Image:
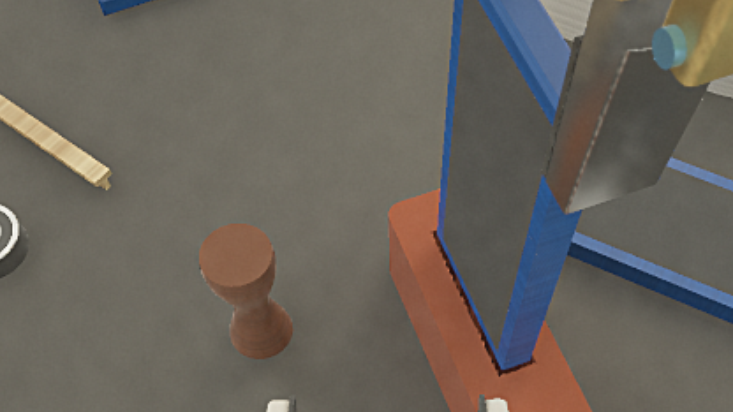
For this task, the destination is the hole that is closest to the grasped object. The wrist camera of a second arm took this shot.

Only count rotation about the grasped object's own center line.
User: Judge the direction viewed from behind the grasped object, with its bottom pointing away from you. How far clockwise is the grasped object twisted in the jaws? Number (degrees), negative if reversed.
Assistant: 0
